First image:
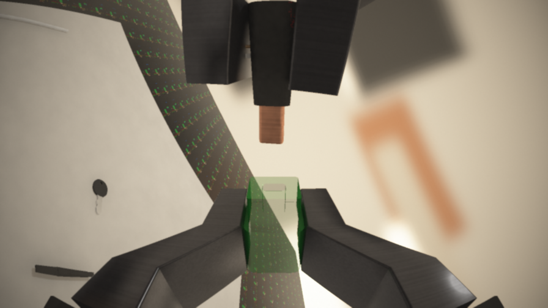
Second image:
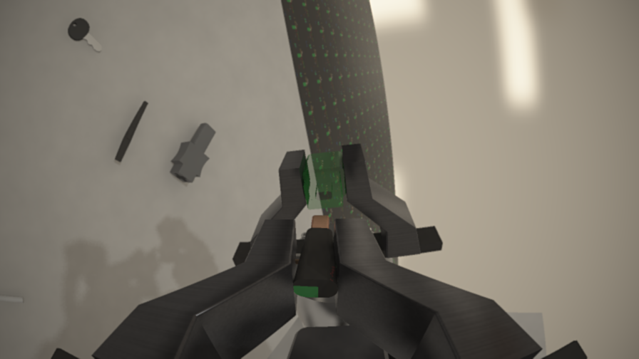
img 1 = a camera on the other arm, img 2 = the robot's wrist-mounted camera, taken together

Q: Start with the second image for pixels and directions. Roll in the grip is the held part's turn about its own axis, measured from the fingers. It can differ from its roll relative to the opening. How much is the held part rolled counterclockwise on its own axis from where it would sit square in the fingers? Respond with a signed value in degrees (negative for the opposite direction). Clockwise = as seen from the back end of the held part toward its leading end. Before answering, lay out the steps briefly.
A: Across its leading end, its midline runs from (312, 218) to (329, 218)
Square in the fingers, that would run from (312, 218) to (329, 218)
So it's rolled about 0°
=> 0

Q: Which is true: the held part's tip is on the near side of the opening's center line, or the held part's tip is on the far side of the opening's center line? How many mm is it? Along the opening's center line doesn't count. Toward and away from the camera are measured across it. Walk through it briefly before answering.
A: The second image: leading end at (320, 218), opening at (323, 196)
The first image: leading end at (271, 141), opening at (273, 186)
Let g be the gap along the axis, d the offset away from the second image's camera, and s the offset to the right in the second image
s ≈ -0.3 mm
In the second image it looks 7.4 mm out along the axis: 0.49 g + 0.87 d = 7.4
In the first image it looks 10.1 mm out along the axis: 0.84 g - 0.52 d - 0.11 s = 10.1
Solving: g = 12.8 mm, d = 1.3 mm
=> 1.3 mm to the far side

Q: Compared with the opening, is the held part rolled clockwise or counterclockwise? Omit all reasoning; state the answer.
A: Clockwise

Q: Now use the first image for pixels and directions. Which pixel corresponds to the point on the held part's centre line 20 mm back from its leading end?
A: (272, 50)

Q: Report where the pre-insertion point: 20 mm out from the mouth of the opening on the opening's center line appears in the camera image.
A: (273, 108)

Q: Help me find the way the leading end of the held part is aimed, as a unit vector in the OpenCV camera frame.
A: [-0.01, 0.92, 0.38]

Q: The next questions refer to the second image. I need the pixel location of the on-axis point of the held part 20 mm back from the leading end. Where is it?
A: (317, 260)

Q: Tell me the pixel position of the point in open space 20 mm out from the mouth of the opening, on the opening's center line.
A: (320, 229)

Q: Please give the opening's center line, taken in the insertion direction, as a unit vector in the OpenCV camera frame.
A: [0.06, -0.44, 0.90]

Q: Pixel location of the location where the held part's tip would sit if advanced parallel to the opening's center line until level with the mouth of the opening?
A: (322, 198)

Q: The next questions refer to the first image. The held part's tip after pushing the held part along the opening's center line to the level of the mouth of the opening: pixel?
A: (271, 189)
